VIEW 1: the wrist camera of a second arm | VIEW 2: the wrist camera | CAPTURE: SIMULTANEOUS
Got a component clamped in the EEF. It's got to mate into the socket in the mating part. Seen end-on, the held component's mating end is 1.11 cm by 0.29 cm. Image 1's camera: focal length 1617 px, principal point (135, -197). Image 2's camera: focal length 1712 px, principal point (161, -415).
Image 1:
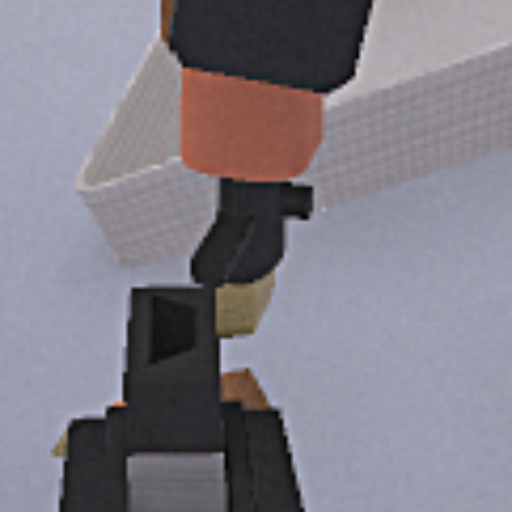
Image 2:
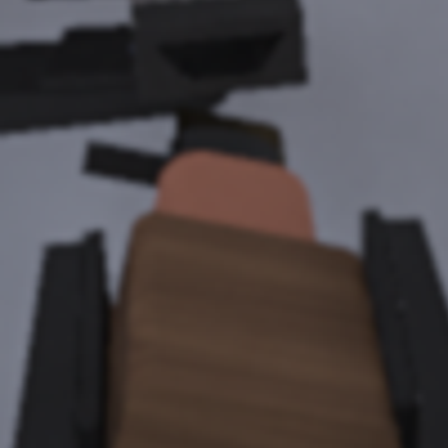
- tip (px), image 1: (248, 315)
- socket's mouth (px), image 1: (172, 327)
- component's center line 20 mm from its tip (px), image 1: (254, 98)
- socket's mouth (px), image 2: (221, 57)
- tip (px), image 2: (224, 125)
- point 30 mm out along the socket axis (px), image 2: (253, 202)
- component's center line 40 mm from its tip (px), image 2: (244, 384)
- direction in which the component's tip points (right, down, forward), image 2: [0.00, -0.19, 0.98]
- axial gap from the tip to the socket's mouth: 1.1 mm
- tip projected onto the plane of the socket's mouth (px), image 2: (223, 120)
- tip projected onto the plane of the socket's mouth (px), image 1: (249, 327)
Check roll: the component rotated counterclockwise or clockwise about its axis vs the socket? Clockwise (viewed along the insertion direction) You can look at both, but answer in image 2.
clockwise
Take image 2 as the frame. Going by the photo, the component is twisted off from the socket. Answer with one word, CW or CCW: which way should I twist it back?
CCW
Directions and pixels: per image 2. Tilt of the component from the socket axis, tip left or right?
right
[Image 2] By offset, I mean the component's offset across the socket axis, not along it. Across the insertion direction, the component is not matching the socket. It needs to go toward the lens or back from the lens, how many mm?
Toward the lens, 6.6 mm.
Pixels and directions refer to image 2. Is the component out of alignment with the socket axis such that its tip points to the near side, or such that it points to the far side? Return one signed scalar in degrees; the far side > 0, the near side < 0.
-3
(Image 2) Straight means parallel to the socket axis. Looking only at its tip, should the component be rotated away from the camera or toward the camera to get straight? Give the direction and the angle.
Away from the camera, 3°
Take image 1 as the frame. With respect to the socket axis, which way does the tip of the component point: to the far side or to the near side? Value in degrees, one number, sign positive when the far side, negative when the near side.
3
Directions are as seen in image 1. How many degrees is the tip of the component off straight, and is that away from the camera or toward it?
3°, away from the camera
